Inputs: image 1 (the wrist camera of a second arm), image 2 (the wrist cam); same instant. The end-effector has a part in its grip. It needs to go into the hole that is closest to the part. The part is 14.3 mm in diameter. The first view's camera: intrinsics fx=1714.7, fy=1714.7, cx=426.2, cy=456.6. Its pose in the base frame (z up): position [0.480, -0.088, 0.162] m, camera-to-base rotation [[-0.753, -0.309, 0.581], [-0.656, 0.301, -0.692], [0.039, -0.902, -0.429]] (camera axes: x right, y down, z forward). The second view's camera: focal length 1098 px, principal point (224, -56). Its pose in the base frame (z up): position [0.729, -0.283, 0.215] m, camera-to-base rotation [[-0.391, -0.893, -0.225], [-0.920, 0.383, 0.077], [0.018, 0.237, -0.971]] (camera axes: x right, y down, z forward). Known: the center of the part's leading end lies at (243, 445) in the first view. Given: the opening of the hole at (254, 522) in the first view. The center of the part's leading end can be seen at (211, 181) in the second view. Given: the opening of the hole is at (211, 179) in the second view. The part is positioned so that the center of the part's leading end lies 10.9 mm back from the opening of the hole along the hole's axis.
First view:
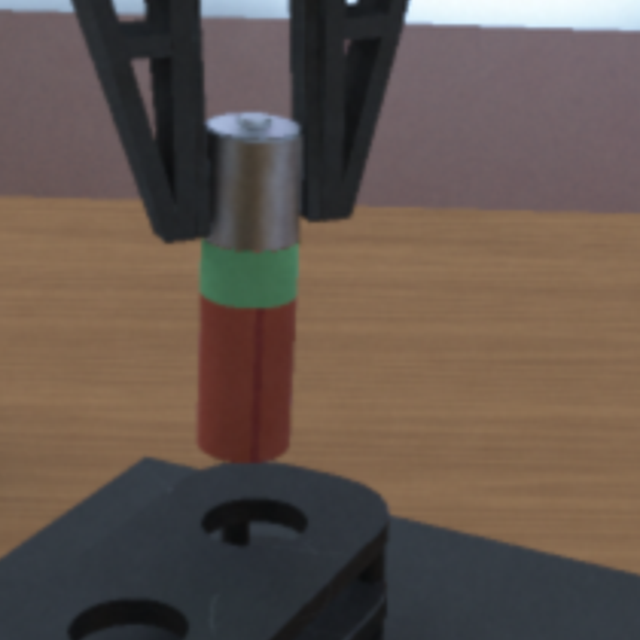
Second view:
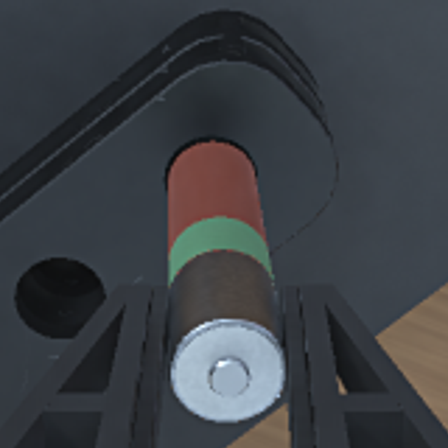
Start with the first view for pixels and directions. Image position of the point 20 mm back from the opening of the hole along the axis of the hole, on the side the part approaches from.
(254, 403)
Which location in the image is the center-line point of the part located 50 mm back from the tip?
(254, 125)
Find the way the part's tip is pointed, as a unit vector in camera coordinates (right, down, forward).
[-0.08, 0.90, 0.43]
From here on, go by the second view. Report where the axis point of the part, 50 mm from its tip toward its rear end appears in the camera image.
(228, 373)
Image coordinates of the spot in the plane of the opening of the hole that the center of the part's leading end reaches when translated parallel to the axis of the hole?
(211, 152)
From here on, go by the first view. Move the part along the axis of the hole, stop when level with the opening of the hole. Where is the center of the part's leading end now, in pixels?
(243, 508)
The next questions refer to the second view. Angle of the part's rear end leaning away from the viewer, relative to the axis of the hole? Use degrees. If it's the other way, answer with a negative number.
+1
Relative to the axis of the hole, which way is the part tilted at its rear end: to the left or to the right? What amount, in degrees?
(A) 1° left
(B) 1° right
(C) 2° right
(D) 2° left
C
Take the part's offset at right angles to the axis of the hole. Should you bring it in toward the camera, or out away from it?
Out away from it
